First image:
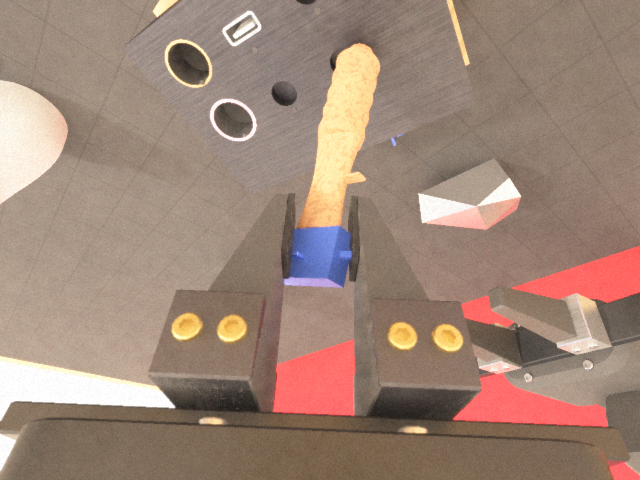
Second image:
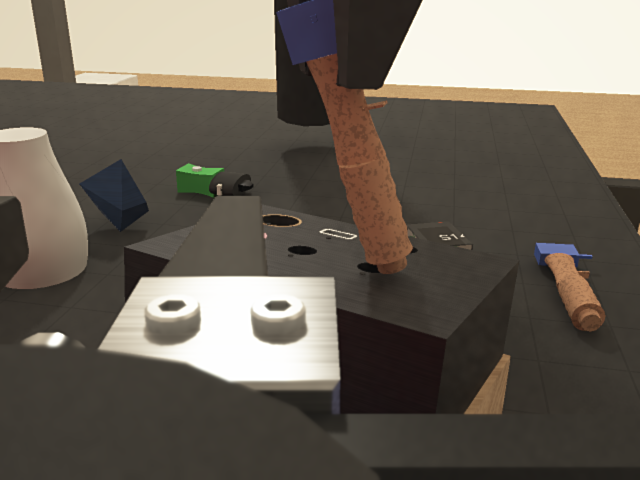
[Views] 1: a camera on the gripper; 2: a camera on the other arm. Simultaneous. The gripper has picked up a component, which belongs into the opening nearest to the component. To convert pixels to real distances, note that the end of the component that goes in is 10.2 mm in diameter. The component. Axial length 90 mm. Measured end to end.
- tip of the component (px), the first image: (360, 54)
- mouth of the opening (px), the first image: (343, 62)
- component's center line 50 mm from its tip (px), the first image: (333, 167)
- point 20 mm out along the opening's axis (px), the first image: (339, 86)
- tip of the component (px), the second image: (393, 267)
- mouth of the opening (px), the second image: (372, 267)
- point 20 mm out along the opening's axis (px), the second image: (378, 212)
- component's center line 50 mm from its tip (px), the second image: (352, 128)
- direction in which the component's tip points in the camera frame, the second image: [0.30, 0.88, 0.36]
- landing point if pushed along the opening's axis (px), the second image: (392, 272)
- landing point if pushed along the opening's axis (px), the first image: (360, 52)
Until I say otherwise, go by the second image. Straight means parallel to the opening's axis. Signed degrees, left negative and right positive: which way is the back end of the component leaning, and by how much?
-20.7°
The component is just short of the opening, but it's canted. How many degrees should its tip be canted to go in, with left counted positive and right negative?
+20.7°
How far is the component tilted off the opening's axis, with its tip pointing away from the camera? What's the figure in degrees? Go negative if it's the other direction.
7.8
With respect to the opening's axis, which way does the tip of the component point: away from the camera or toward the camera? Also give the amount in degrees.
away, 7.8 degrees
